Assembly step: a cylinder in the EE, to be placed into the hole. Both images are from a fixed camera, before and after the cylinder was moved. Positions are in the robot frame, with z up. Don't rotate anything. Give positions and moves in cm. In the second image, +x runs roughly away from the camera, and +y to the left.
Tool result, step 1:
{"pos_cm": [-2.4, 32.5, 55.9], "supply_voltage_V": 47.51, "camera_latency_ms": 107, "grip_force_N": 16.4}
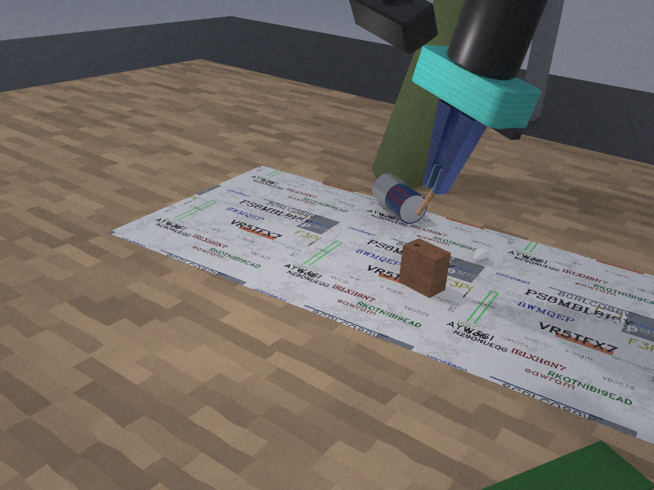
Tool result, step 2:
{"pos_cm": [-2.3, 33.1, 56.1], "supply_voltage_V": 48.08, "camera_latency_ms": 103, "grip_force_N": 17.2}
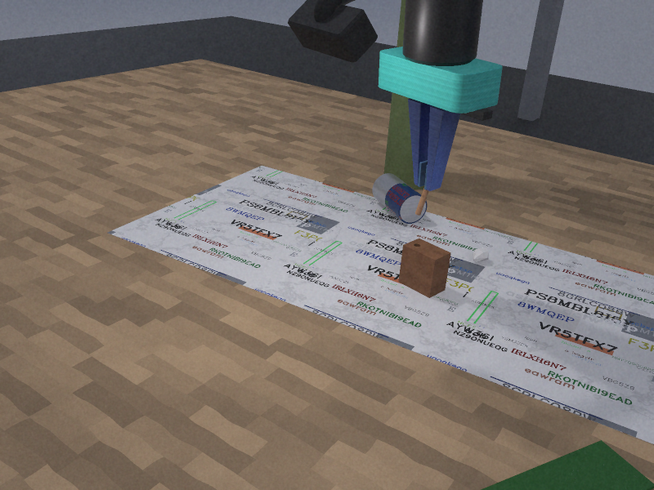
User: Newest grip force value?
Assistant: 17.2 N
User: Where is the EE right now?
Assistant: [-2.3, 33.1, 56.1]
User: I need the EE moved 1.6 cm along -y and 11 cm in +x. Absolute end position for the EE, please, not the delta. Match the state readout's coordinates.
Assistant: [8.7, 31.5, 56.1]
